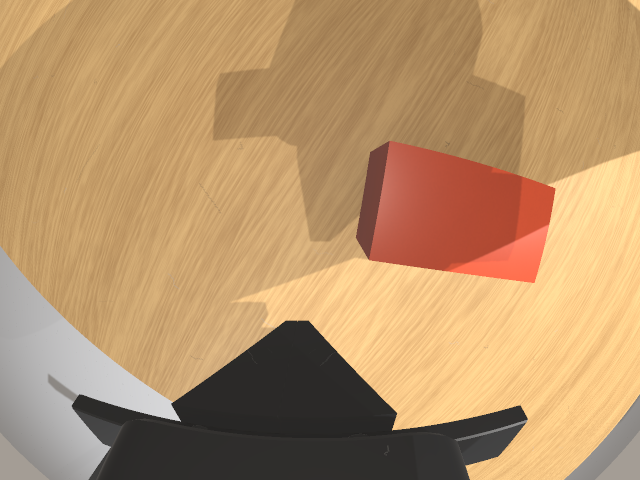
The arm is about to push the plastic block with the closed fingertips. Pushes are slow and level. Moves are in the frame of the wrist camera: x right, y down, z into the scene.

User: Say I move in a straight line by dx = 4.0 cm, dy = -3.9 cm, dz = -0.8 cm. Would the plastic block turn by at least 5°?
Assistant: Yes
